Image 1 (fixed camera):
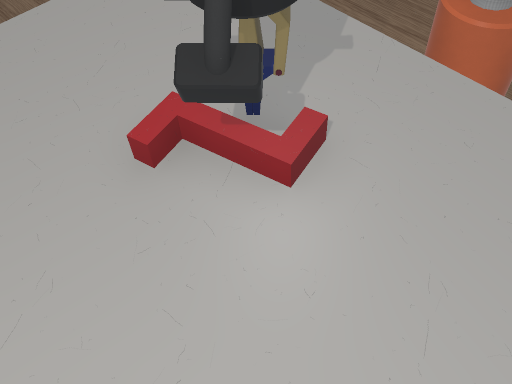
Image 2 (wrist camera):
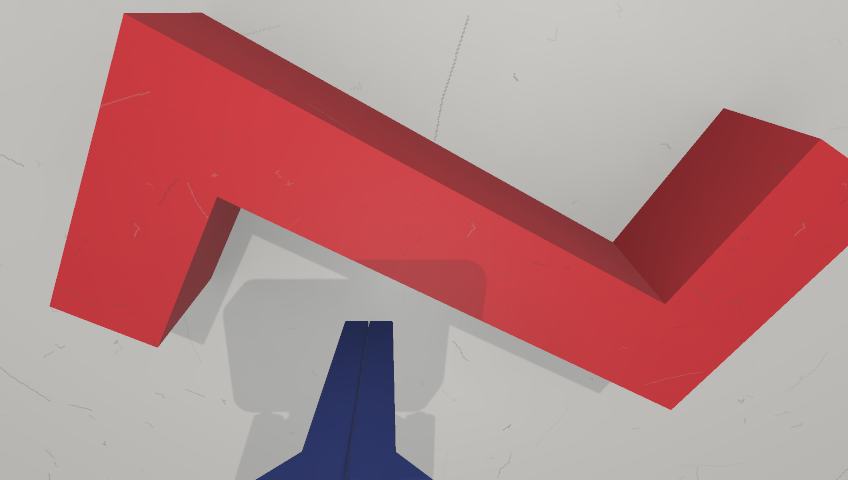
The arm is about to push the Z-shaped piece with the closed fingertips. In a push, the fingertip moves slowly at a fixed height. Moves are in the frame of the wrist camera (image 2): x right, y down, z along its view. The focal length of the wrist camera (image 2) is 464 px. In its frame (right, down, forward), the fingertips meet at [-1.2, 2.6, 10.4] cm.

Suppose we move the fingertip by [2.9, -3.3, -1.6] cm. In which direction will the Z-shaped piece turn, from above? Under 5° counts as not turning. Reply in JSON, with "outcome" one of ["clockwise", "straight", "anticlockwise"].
{"outcome": "anticlockwise"}

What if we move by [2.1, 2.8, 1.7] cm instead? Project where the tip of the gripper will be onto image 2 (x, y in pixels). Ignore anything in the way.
[460, 450]
